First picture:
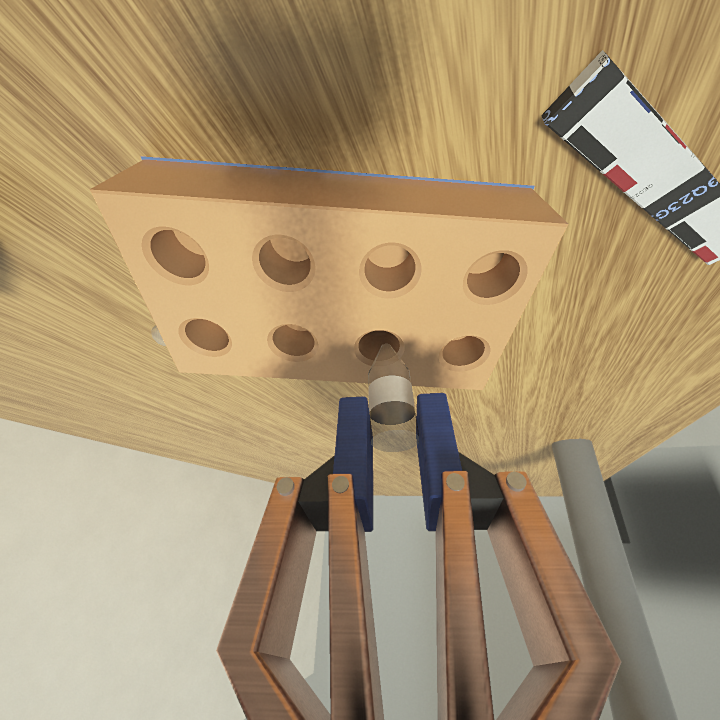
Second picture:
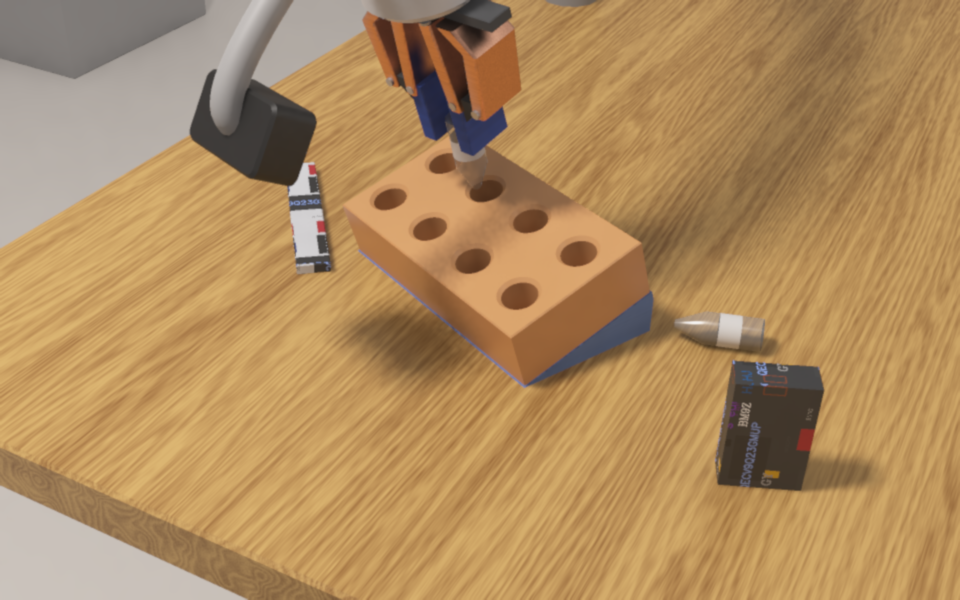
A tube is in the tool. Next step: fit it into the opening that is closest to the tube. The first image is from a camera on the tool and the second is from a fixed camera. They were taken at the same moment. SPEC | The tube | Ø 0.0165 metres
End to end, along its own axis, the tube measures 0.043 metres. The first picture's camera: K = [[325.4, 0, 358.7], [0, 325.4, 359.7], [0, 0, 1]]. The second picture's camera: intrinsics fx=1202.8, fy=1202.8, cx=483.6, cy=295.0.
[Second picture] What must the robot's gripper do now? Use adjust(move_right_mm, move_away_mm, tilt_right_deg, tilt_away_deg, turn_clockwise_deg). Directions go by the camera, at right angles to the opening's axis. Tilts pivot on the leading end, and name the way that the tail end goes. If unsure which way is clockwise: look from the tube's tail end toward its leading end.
adjust(4.0, -0.8, -3, -4, 0)

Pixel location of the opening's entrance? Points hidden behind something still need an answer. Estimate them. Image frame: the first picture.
(379, 349)

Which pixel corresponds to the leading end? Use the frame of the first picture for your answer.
(386, 346)

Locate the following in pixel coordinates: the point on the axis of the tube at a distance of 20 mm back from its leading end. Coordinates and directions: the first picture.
(389, 385)

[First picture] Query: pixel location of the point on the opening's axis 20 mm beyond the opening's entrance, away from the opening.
(380, 384)

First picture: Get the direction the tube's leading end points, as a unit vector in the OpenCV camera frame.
[-0.02, -0.76, 0.65]

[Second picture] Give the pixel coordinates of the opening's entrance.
(485, 188)

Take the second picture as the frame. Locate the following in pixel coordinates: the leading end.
(477, 187)

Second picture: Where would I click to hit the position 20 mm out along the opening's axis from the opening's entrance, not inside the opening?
(477, 158)

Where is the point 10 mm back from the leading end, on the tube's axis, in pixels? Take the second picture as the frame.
(473, 171)

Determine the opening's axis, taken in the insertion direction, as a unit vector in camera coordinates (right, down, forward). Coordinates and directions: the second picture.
[0.21, 0.70, 0.68]

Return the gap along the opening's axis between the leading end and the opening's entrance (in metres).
0.0017

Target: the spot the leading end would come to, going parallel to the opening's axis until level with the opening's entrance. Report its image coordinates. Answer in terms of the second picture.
(477, 189)

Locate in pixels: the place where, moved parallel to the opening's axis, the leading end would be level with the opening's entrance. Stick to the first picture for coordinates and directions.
(385, 344)

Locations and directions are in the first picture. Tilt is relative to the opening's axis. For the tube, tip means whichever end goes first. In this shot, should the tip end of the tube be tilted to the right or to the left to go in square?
It should be tilted to the right.

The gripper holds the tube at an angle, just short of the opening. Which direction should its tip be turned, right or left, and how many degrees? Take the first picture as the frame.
Right, 2 degrees
